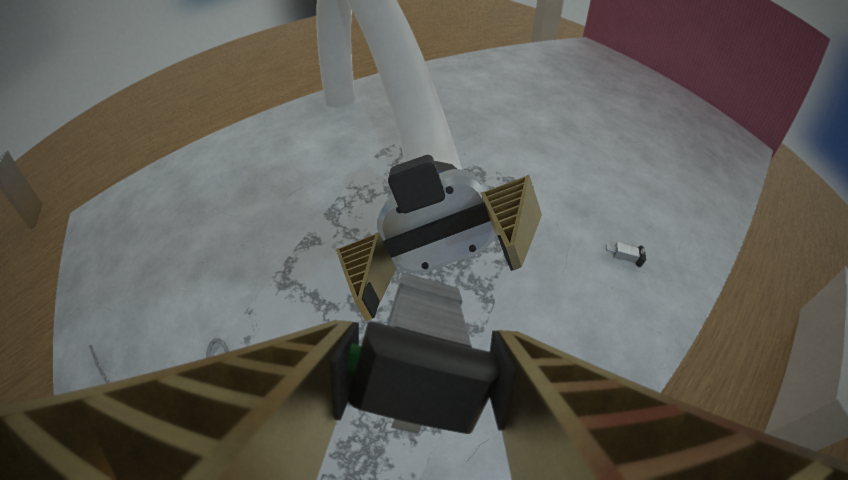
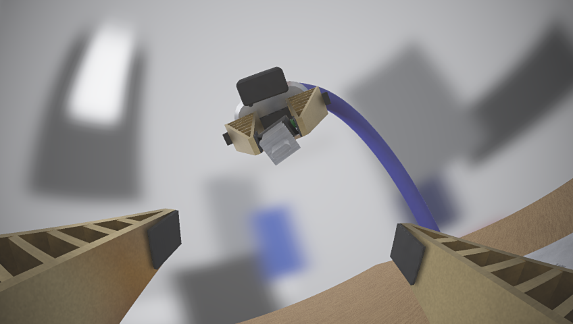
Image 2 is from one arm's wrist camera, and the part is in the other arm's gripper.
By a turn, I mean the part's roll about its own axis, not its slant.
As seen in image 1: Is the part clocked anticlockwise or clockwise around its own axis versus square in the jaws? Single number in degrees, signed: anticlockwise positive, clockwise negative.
-13.9
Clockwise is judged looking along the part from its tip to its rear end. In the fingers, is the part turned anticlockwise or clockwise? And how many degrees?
anticlockwise, 13.9 deg
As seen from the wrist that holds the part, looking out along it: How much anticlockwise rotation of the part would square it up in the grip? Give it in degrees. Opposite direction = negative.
13.9
